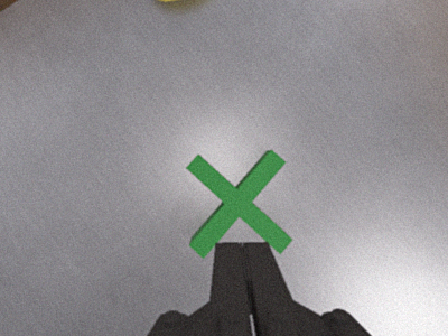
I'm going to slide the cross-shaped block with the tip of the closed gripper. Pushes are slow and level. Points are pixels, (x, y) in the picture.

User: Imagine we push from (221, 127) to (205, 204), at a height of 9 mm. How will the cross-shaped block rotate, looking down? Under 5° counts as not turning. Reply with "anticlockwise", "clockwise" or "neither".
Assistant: anticlockwise
